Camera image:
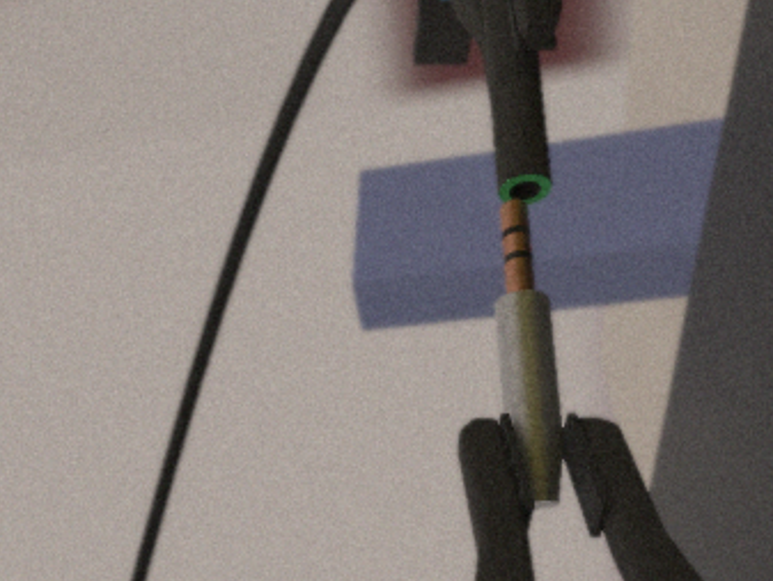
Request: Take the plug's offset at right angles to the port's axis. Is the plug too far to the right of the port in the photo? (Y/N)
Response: N

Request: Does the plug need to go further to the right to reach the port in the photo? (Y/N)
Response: Y
